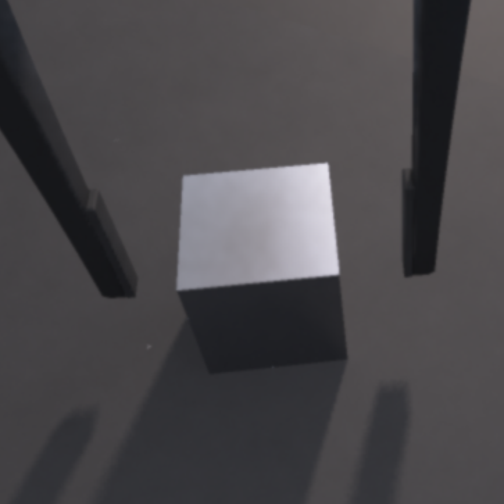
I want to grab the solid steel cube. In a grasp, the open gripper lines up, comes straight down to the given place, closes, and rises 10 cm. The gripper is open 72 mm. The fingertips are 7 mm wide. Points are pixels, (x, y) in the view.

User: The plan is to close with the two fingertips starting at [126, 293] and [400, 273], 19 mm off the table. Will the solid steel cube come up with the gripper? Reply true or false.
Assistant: true
